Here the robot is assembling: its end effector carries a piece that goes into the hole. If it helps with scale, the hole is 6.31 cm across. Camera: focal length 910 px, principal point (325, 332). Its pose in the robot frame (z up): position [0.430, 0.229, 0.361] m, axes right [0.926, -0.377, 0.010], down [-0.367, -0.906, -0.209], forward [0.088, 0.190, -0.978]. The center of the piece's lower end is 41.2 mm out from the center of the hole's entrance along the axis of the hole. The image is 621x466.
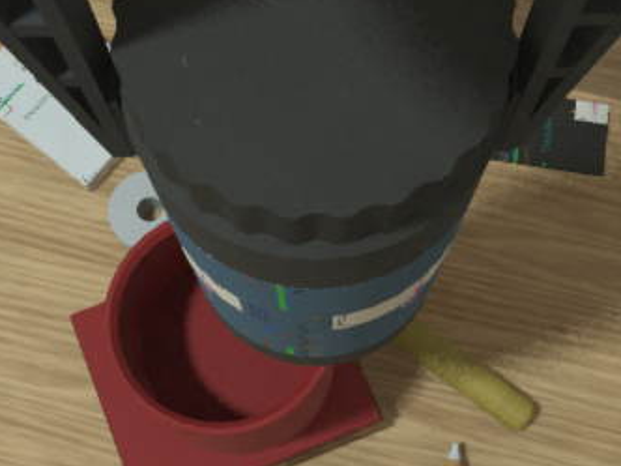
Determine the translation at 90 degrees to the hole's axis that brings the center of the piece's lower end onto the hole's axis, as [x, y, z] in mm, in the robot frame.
[-30.0, 3.1, 0.0]
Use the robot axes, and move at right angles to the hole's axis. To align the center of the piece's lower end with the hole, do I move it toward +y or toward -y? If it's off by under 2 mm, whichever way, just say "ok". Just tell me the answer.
+y
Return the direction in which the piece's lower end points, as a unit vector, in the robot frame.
[0.00, 0.00, -1.00]
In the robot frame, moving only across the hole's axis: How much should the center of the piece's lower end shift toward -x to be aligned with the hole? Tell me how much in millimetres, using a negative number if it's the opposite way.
30
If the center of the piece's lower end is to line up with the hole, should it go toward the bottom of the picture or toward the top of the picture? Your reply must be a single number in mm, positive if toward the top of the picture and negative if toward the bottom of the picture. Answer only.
-8
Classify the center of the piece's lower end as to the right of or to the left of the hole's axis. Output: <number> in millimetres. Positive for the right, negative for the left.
29
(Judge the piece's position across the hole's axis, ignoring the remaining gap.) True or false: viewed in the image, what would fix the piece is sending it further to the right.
False
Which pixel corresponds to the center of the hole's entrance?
(220, 317)
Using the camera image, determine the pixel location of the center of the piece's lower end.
(316, 250)
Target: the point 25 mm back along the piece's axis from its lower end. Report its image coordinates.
(316, 218)
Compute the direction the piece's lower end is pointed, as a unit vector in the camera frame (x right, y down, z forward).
[-0.01, 0.21, 0.98]
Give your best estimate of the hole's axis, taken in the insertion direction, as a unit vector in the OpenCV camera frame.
[-0.01, 0.21, 0.98]
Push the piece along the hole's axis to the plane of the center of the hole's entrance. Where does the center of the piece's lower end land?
(316, 290)
